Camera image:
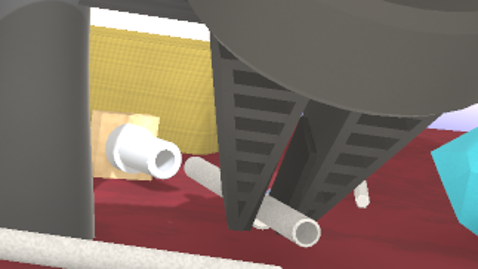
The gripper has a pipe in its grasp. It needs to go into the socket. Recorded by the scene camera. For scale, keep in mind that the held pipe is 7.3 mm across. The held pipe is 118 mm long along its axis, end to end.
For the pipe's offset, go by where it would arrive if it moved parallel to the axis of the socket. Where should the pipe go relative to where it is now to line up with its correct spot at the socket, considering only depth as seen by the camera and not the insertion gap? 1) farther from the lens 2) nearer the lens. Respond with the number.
2
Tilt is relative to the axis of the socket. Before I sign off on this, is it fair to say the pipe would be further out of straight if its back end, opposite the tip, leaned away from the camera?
No
